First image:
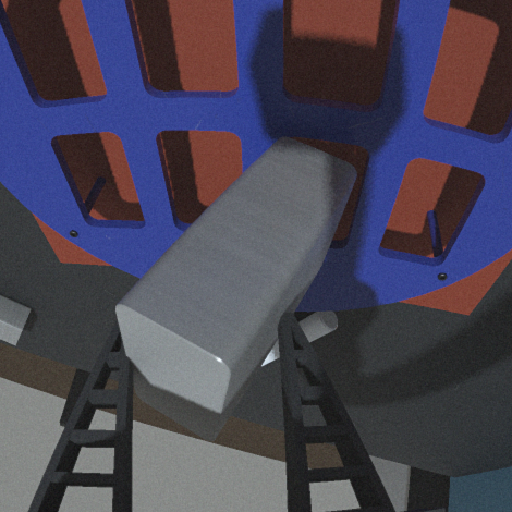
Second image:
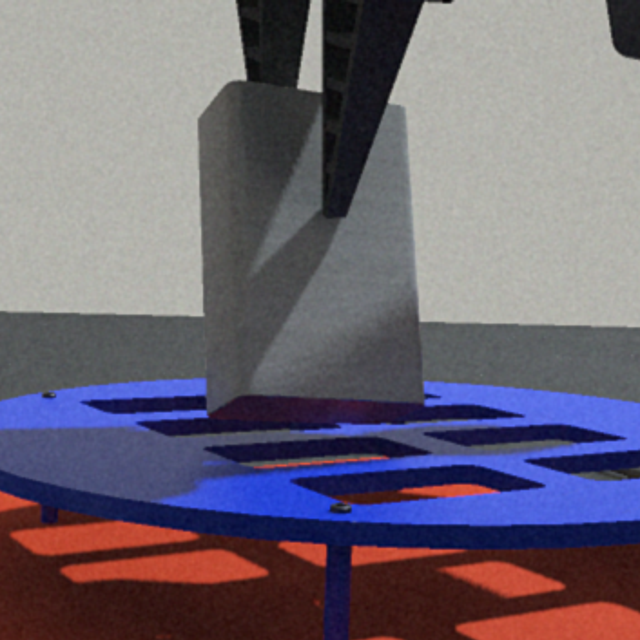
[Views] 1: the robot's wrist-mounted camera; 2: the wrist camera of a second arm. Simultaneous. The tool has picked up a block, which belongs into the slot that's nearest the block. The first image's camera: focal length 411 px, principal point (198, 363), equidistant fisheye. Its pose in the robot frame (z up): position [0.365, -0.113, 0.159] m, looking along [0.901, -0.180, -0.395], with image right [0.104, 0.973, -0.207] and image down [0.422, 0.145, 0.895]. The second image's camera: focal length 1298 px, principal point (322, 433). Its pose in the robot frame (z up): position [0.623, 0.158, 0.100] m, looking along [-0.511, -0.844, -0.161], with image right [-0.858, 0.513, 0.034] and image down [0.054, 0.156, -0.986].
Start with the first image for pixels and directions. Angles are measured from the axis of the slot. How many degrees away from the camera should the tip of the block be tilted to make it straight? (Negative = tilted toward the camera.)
-8°

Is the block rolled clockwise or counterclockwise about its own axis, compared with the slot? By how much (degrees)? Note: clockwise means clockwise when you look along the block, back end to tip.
clockwise, 7°

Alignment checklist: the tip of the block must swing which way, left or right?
left

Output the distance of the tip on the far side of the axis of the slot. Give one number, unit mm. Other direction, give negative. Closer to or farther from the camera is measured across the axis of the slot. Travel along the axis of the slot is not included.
-2.7

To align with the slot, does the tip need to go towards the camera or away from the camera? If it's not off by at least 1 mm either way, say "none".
away
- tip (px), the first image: (302, 208)
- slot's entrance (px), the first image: (318, 198)
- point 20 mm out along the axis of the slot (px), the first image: (316, 239)
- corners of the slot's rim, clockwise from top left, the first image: (280, 135), (372, 147), (345, 250), (275, 240)
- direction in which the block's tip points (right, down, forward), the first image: [0.53, -0.74, 0.41]
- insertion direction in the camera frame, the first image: [0.21, -0.89, 0.40]
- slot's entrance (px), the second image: (318, 450)
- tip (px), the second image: (316, 411)
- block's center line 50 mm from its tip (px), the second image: (306, 217)
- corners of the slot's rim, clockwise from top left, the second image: (196, 447), (374, 435), (440, 454), (252, 468)
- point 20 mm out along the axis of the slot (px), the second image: (321, 368)
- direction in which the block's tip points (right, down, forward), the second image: [0.05, 0.98, -0.19]
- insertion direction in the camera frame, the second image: [-0.03, 0.99, 0.16]
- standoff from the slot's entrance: 8.6 mm
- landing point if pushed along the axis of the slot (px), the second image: (314, 446)
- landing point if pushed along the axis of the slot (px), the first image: (303, 191)
